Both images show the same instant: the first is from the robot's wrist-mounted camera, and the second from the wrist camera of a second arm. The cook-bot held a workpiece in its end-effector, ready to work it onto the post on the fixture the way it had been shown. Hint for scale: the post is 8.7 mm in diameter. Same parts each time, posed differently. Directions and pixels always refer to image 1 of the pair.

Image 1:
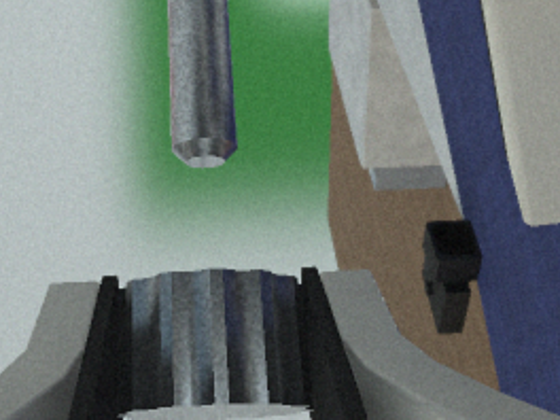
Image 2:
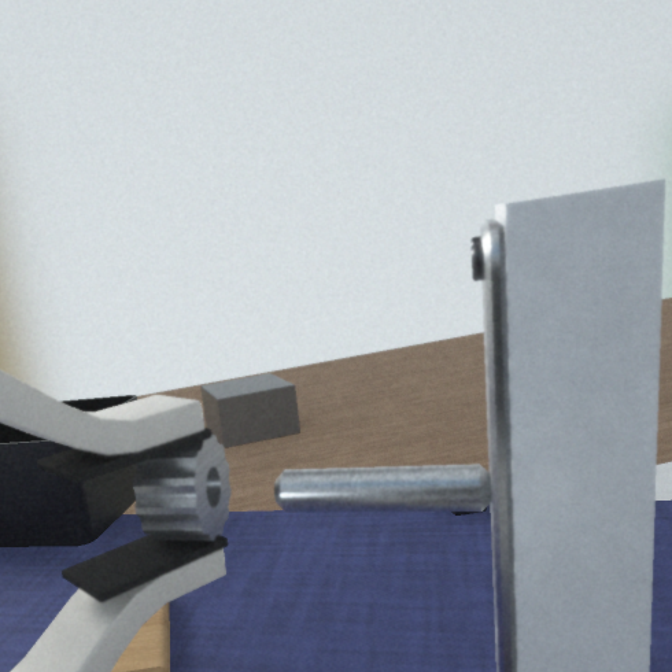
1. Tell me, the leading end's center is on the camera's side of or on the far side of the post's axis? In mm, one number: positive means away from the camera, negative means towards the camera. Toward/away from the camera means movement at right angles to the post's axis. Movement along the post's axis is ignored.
2.8
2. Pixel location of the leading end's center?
(210, 288)
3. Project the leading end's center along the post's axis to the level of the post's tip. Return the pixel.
(204, 168)

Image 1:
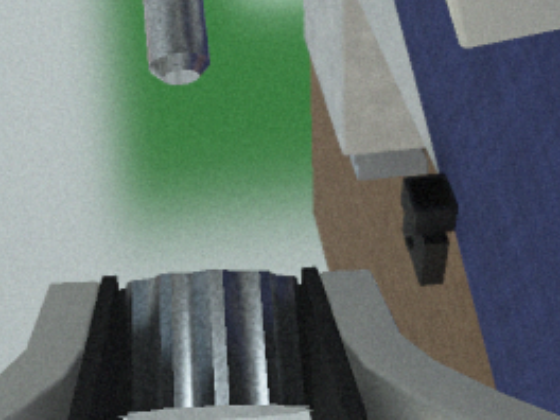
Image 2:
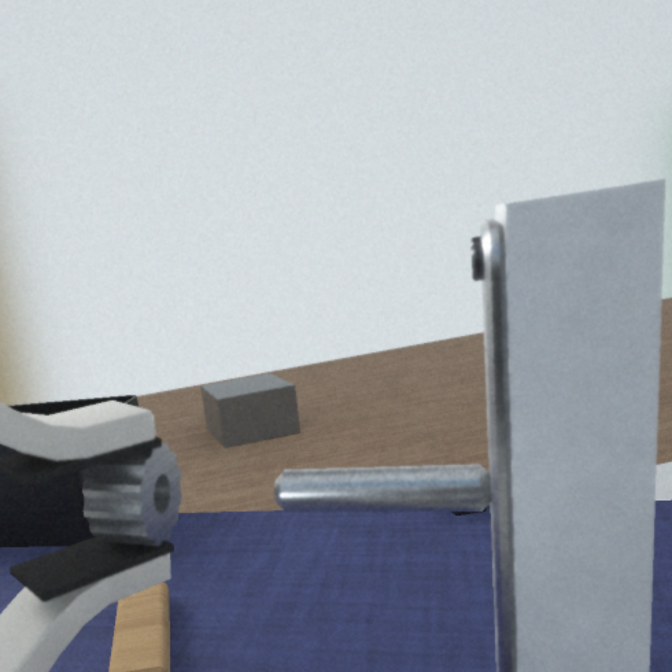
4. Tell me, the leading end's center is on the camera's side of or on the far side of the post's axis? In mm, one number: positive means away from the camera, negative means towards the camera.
2.3
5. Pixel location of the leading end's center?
(210, 288)
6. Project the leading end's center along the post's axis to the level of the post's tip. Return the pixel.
(188, 83)
